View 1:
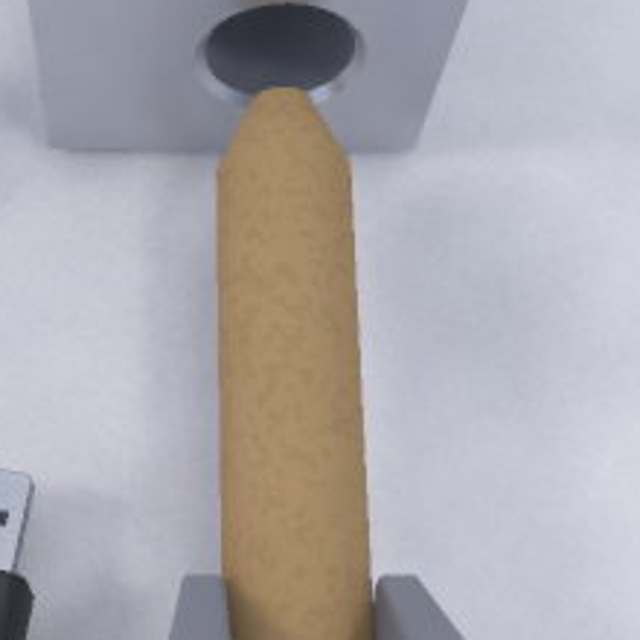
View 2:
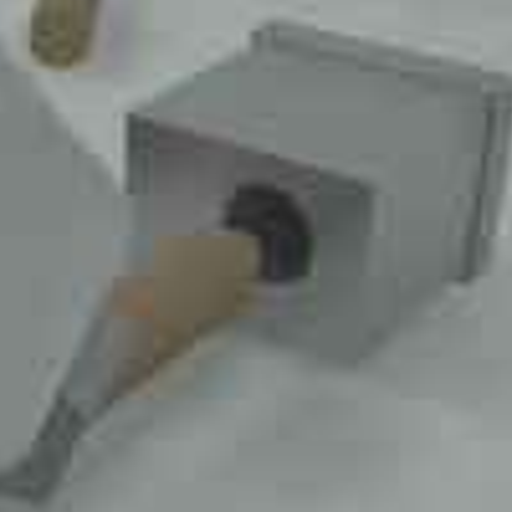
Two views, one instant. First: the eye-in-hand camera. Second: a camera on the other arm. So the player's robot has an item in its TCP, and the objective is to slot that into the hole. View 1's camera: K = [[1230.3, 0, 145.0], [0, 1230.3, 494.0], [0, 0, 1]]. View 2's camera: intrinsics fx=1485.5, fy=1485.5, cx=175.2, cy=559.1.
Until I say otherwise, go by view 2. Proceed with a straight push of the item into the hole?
Yes. It's lined up and straight, so push it straight in.
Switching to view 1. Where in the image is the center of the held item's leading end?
(280, 105)
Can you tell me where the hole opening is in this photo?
(279, 60)
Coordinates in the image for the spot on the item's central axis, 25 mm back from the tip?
(287, 303)
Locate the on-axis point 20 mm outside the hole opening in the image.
(283, 214)
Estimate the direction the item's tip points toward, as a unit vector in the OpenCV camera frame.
[0.00, -0.96, 0.29]
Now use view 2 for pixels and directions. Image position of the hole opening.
(262, 239)
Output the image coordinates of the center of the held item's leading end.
(243, 252)
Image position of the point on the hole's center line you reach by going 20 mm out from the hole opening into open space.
(196, 285)
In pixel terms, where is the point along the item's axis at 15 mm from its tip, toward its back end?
(193, 287)
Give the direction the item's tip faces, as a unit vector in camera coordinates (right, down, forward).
[0.56, -0.50, 0.66]
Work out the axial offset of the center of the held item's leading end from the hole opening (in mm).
6.0
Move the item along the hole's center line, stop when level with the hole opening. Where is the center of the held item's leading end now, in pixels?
(262, 238)
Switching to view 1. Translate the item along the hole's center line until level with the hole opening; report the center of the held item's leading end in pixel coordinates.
(279, 60)
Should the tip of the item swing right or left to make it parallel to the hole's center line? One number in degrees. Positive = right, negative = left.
0
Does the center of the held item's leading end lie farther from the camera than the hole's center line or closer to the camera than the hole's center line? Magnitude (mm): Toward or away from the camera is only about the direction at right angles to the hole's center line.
0.0 mm
